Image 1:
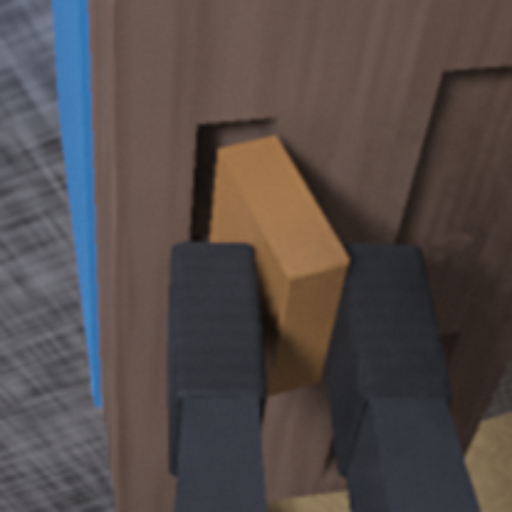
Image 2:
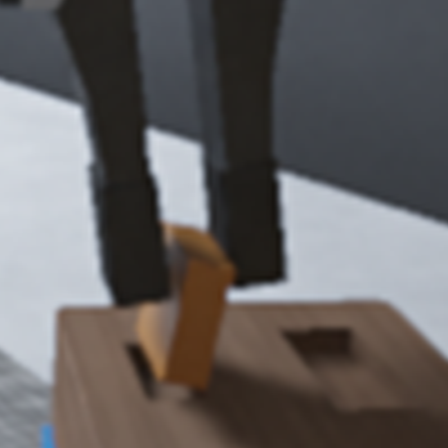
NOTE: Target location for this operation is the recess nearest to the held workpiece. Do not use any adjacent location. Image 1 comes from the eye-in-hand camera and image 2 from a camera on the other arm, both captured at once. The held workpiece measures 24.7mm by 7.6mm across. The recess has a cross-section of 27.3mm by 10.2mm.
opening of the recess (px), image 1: x=229, y=195
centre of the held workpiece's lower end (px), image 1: x=238, y=207
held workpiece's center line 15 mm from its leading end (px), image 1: x=284, y=293
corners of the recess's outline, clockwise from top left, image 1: x=196, y=123, x=277, y=116, x=258, y=257, x=187, y=264
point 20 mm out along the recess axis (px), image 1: x=260, y=317
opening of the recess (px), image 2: x=163, y=369
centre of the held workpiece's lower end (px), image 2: x=169, y=360
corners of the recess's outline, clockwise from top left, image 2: x=122, y=342, x=177, y=341, x=208, y=399, x=147, y=400
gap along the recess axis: 2 mm
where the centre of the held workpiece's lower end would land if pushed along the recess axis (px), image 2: x=168, y=370
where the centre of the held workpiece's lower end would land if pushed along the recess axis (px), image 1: x=235, y=197

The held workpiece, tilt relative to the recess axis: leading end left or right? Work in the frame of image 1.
left

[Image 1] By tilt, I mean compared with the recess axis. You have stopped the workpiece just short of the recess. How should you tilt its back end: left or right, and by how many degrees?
Left, 10.8°

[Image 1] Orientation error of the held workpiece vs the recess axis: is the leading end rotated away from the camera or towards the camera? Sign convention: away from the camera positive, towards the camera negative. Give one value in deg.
-2.8
